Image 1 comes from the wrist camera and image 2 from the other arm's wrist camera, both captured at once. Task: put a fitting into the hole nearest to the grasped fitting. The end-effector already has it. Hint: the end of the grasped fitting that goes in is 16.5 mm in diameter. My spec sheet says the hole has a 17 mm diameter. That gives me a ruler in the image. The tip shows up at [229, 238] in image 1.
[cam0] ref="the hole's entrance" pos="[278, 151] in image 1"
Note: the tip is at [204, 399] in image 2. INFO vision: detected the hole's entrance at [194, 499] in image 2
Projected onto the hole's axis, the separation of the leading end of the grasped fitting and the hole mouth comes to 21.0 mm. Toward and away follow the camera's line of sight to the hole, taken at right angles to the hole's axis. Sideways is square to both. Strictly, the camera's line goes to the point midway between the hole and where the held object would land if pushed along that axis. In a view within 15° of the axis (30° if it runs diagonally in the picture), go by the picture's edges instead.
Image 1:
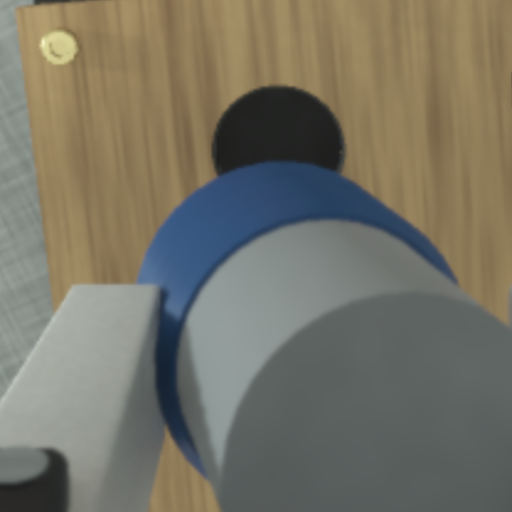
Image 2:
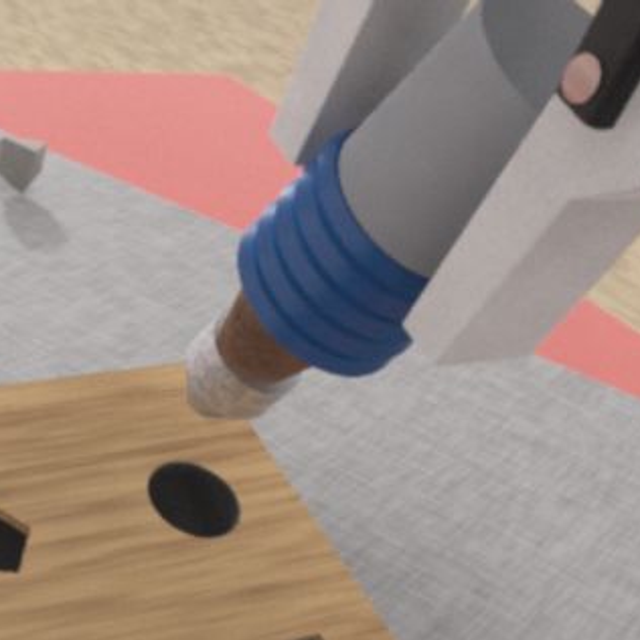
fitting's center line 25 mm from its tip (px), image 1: [267, 290]
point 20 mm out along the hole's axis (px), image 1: [272, 191]
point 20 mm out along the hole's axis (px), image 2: [242, 423]
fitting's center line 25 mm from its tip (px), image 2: [298, 313]
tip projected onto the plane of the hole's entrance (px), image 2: [156, 479]
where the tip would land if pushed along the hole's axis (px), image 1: [240, 190]
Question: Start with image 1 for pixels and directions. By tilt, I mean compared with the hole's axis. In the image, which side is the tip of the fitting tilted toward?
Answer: Left
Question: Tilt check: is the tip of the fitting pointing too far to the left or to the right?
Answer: left
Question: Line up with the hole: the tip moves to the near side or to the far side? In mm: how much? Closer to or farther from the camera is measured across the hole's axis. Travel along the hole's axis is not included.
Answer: 6.4 mm to the near side
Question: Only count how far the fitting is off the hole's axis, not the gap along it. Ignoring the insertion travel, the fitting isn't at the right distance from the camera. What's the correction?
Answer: Bring it closer to the camera.
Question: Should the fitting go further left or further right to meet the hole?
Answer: right
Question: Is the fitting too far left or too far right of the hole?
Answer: left
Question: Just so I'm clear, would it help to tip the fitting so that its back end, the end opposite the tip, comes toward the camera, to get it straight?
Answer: No
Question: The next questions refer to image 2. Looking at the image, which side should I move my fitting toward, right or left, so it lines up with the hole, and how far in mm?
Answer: Right, 7.5 mm
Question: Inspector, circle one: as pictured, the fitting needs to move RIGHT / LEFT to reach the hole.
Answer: Right
